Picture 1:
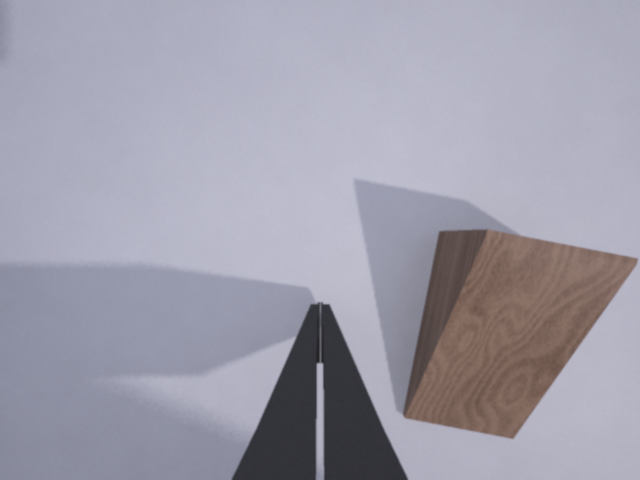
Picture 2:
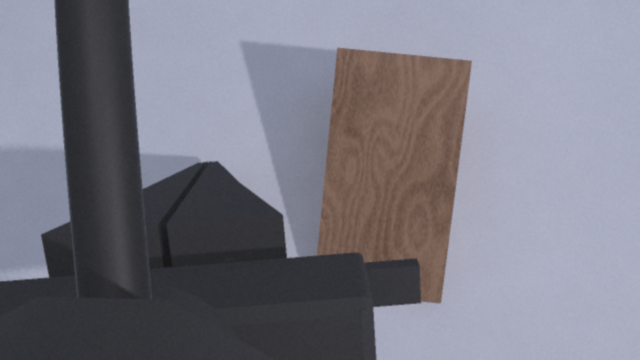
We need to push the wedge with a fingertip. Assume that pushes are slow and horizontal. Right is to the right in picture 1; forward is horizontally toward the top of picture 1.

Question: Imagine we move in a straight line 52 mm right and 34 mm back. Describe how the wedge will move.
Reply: It slides, and turns counterclockwise by about 20° (seen from above).

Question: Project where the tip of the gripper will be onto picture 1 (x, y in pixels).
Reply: [440, 393]

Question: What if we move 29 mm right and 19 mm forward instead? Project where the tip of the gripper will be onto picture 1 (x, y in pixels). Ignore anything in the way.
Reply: [387, 271]

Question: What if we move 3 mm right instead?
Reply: [328, 314]
